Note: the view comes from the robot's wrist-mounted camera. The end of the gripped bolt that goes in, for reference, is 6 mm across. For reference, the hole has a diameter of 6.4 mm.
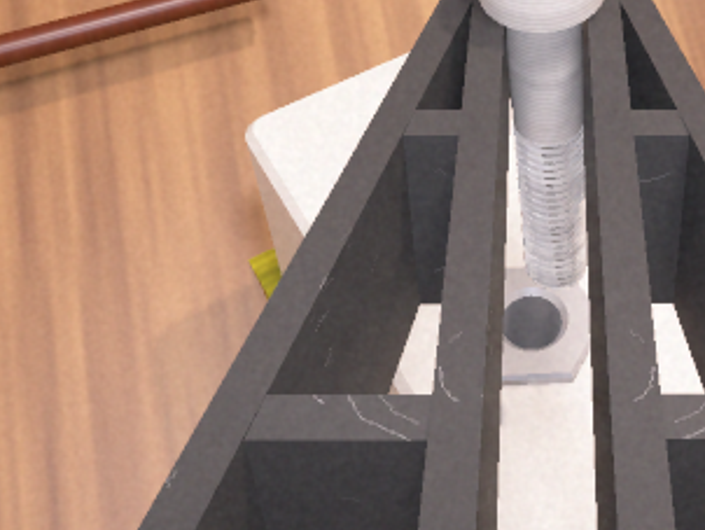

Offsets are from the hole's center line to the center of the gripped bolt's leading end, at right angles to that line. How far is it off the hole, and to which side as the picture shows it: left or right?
2.5 mm to the right
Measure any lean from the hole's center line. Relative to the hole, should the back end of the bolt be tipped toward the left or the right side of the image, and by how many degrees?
Toward the right side, 2.1 degrees
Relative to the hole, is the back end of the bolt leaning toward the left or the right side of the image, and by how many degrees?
Toward the left side, 2.1 degrees
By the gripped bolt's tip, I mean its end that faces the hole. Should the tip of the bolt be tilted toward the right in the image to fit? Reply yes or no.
no
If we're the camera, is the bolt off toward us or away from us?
toward us
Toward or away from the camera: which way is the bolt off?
Toward the camera
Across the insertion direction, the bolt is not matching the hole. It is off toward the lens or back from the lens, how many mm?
Toward the lens, 4.0 mm.
